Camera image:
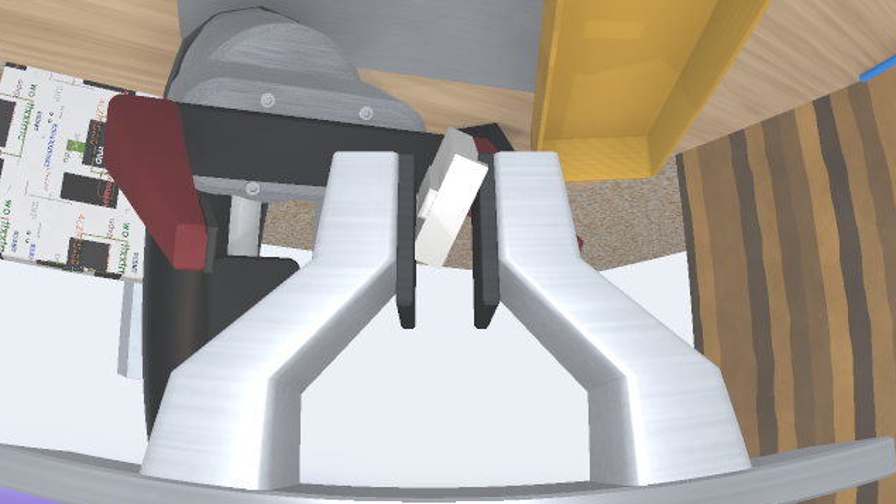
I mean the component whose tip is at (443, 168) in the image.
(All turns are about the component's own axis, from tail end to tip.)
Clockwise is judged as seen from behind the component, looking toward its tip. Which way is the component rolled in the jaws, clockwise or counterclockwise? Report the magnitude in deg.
Clockwise, 23°
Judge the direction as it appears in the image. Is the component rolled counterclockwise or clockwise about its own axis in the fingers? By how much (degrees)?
Clockwise, 23°
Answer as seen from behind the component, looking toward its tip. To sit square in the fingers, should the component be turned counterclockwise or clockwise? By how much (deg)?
Counterclockwise, 23°
